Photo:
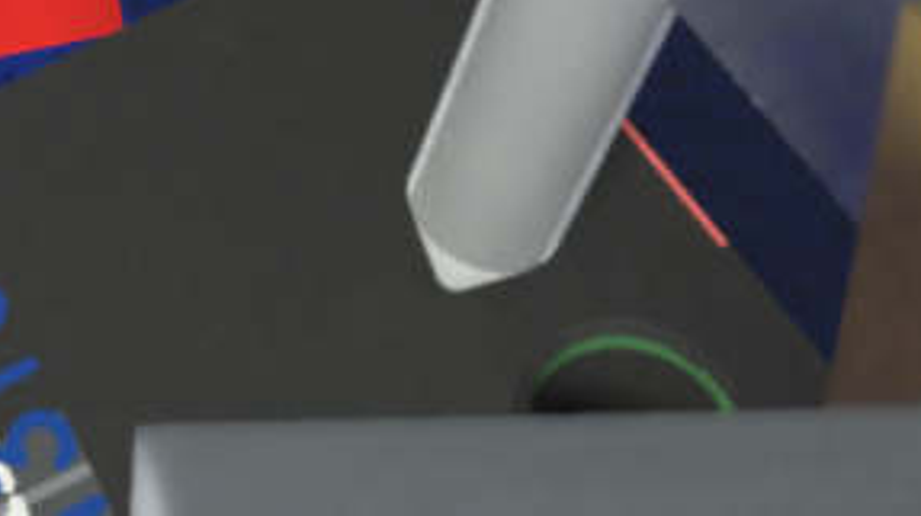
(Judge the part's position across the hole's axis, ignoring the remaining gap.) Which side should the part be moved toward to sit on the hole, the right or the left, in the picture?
right
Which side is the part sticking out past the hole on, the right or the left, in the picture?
left
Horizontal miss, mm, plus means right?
-13.3 mm
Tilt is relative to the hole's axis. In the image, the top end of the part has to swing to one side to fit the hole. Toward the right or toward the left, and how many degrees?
Toward the left, 17.8°
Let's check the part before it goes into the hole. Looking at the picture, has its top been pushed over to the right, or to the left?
Right
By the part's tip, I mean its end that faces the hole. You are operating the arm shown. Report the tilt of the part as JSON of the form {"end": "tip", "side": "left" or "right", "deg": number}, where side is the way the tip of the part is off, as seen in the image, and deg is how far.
{"end": "tip", "side": "left", "deg": 17.8}
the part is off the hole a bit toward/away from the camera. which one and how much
away, 14.4 mm
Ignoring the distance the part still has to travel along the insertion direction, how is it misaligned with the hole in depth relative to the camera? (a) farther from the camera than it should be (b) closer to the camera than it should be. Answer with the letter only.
a
